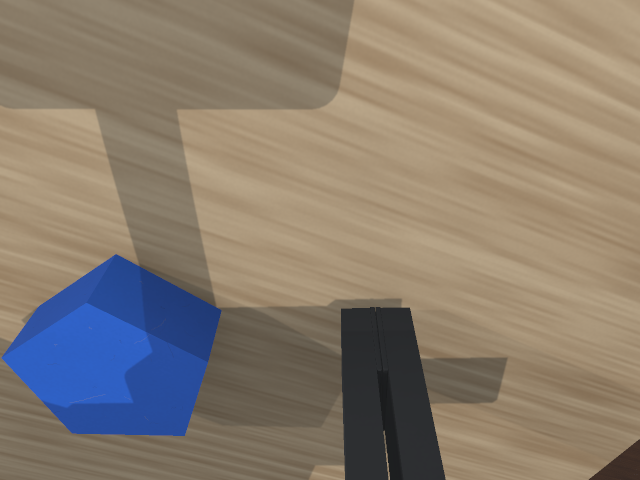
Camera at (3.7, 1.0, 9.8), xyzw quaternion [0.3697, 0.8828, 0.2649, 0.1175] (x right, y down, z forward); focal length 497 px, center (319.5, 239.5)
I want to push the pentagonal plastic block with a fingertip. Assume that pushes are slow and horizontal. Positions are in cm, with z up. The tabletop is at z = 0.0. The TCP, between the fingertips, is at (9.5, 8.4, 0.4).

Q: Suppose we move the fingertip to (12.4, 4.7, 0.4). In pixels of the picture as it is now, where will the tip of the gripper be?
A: (190, 321)

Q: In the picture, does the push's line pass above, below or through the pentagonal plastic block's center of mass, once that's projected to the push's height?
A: Above it

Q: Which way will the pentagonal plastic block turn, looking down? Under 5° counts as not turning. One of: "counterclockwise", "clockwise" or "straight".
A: counterclockwise
